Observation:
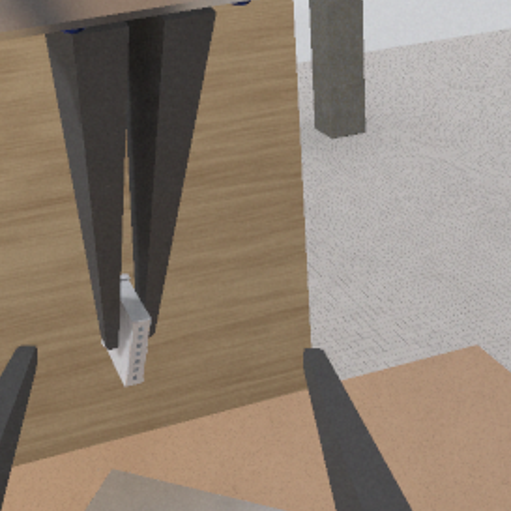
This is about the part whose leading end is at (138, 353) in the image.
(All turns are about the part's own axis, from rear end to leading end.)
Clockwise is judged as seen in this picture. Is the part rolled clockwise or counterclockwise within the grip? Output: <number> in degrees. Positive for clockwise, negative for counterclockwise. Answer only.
8
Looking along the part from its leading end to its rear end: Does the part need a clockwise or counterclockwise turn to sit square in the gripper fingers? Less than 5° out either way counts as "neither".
Counterclockwise
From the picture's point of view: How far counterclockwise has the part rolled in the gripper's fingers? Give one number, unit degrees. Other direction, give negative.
-8
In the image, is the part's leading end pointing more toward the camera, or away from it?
Toward
